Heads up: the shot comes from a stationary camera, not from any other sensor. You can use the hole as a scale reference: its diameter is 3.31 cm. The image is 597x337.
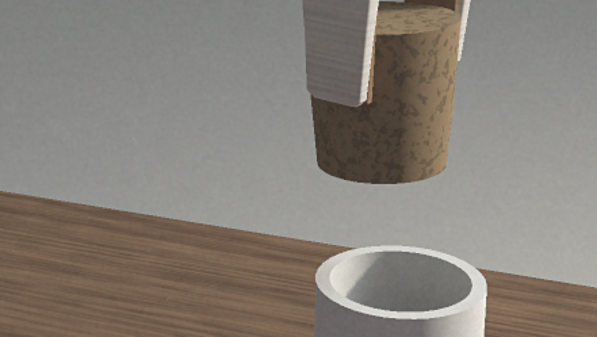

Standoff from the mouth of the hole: 27.8 mm
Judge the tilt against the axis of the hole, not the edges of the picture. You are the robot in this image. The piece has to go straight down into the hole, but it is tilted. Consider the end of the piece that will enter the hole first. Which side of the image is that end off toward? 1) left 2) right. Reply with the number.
2
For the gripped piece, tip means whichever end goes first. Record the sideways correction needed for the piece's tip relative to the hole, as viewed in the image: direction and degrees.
Left, 2°
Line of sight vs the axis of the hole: 65°
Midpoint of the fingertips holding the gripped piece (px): (386, 80)
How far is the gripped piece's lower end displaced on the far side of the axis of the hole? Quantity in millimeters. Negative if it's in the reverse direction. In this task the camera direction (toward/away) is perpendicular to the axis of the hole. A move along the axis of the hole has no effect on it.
3.2
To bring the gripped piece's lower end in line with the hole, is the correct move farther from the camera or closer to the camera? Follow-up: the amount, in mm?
3.2 mm closer
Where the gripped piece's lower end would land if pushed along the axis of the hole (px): (377, 272)
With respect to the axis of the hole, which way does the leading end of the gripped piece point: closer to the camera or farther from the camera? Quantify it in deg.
1° closer
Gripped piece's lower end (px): (381, 162)
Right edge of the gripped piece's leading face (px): (446, 163)
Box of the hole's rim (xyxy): [329, 251, 471, 312]
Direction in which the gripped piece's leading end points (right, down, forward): [0.03, 0.96, 0.27]
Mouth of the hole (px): (400, 279)
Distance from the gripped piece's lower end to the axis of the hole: 6.3 mm
